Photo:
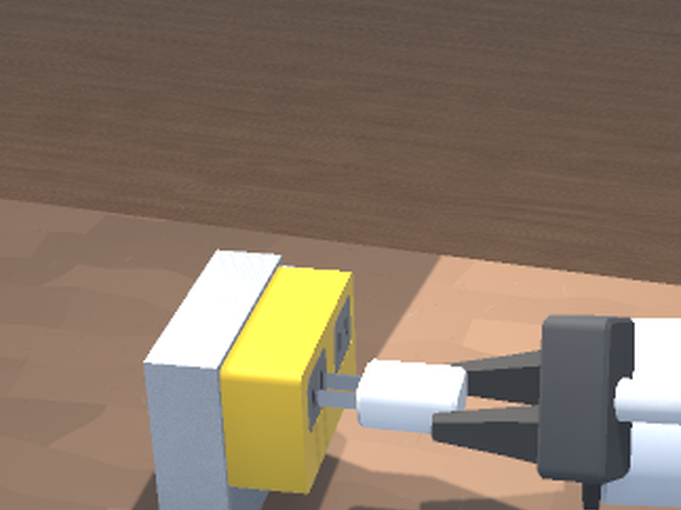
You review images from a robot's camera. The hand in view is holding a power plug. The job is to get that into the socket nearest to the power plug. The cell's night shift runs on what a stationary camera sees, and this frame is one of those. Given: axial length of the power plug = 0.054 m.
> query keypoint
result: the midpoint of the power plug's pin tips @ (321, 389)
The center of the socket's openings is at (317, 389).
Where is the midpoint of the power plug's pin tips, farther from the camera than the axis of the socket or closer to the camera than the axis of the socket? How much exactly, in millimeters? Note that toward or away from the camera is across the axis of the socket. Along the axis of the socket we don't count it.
Can't tell exactly from this view: somewhere between 3 mm closer and 13 mm farther. I'd look again from closer, or from another side.

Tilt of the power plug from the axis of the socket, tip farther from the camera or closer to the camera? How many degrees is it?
0°

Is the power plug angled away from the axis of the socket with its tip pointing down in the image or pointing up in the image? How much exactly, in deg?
0°

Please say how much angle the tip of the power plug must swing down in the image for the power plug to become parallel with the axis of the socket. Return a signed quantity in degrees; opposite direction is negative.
0
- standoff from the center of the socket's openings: 1 mm
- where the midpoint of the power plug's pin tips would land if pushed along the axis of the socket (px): (317, 388)
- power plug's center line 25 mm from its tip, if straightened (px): (385, 394)
